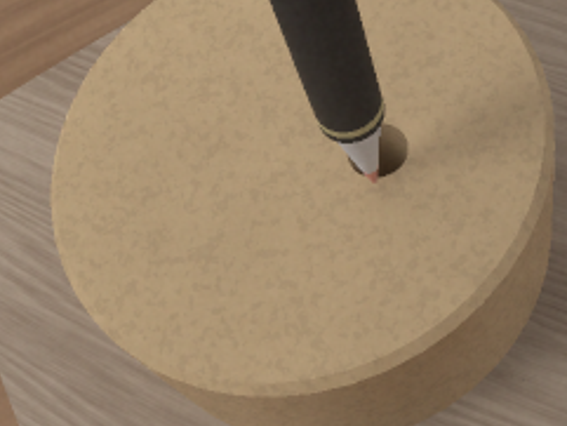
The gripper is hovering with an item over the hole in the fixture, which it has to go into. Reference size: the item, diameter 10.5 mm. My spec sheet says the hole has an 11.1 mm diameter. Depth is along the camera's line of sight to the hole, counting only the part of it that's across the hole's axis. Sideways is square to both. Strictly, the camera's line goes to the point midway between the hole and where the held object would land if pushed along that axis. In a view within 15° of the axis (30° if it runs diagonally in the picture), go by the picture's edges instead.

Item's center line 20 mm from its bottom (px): [353, 121]
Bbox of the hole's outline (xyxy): [347, 123, 408, 177]
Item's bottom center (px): [374, 180]
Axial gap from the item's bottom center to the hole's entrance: 0.2 mm
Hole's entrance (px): [377, 150]
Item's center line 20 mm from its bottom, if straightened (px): [354, 120]
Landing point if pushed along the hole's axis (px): [374, 181]
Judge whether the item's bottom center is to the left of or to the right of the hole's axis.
Left
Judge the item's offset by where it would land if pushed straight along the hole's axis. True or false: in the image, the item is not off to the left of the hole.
False
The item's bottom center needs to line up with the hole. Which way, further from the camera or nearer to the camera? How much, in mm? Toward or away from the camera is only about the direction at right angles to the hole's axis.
5.8 mm further
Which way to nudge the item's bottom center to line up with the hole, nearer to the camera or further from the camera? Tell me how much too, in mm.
5.8 mm further
